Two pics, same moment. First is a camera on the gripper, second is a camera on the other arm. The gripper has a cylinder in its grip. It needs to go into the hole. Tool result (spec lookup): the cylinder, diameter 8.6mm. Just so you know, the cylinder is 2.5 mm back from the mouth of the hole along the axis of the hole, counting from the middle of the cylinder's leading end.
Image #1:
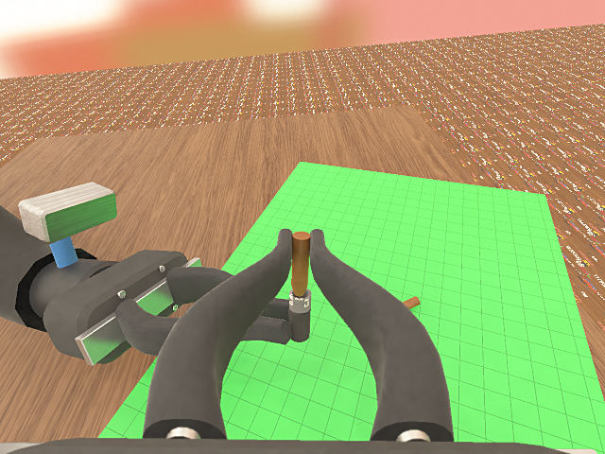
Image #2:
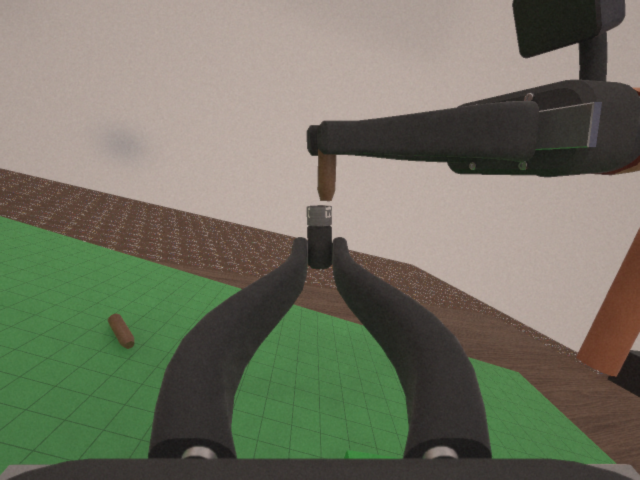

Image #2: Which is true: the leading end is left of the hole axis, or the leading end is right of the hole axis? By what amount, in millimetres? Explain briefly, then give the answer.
Leading end at [326, 200], hole at [319, 206]
Gap along the axis ≈ 2.5 mm
Pushed straight in, it lands at [326, 206]
Its miss has a component of 6.9 px right
Scale that way ≈ 2.12 px/mm
Offset = 6.9 / 2.12 = 3.3 mm
Answer: 3.3 mm right
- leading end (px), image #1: [299, 293]
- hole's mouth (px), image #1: [300, 293]
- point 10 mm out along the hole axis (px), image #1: [300, 277]
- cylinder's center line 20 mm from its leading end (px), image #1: [300, 260]
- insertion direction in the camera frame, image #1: [-0.02, 0.92, 0.40]
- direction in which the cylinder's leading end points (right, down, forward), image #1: [-0.04, 0.90, 0.44]
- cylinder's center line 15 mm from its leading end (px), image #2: [326, 168]
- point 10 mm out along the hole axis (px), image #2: [318, 184]
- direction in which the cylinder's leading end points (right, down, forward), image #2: [-0.03, 0.98, 0.17]
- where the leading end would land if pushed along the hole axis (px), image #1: [299, 297]
